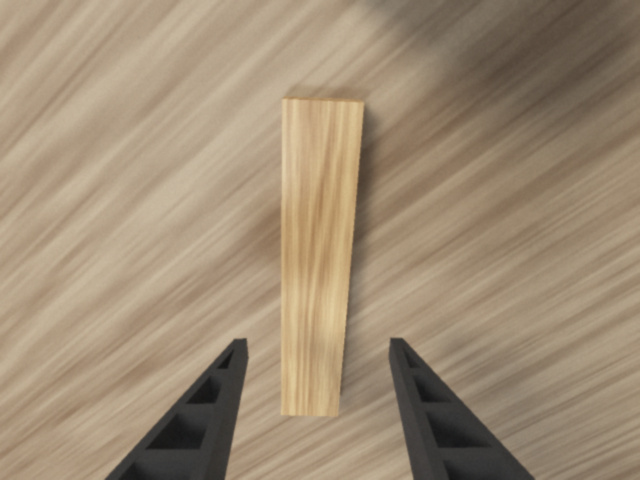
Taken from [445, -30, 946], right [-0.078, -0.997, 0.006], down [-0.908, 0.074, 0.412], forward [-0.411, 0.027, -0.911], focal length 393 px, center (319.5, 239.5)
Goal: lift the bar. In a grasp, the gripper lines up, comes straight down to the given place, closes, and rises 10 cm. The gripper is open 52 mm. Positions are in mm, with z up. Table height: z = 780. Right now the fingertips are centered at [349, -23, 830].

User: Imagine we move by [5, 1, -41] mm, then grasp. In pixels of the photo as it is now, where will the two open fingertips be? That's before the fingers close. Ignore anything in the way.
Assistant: [258, 281] and [372, 280]

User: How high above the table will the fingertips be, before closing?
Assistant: 10 mm

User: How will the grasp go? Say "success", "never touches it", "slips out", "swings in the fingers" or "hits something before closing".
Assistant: success

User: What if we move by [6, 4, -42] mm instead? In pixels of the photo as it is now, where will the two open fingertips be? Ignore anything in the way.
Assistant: [253, 278] and [366, 277]

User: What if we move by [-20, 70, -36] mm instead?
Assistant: [120, 341] and [230, 340]
